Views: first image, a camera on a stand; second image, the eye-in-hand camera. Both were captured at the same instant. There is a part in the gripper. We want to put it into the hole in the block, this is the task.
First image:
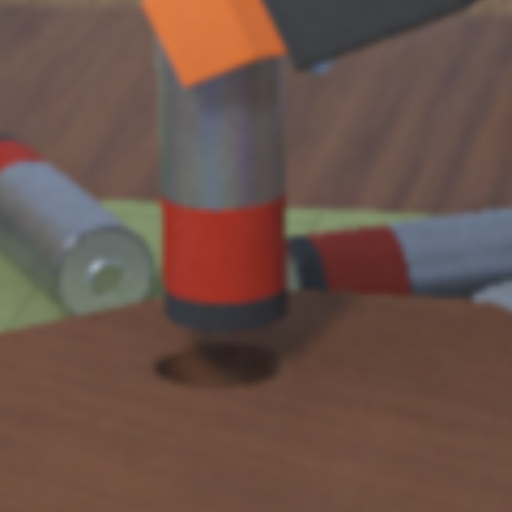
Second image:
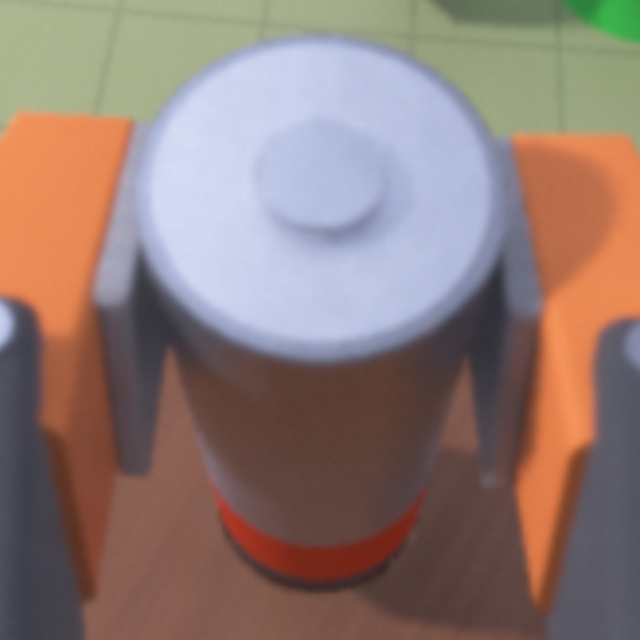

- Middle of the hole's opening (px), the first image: (218, 364)
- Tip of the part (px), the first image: (226, 313)
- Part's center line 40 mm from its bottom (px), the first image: (220, 88)
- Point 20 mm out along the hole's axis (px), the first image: (216, 254)
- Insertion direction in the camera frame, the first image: [0.06, 0.96, 0.28]
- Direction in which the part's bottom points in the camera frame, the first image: [0.07, 0.96, 0.28]
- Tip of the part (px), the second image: (318, 493)
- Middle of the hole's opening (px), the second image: (319, 501)
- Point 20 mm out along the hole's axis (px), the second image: (320, 454)
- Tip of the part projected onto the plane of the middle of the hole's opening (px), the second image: (318, 513)
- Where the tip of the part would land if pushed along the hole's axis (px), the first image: (227, 365)
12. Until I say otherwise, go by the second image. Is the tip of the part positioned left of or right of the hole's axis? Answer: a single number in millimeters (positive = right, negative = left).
0.0
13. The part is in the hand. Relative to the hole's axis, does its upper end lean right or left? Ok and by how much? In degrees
0°
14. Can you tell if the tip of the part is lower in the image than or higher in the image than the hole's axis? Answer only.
Lower
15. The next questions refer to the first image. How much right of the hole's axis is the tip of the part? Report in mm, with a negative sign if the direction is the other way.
1.4
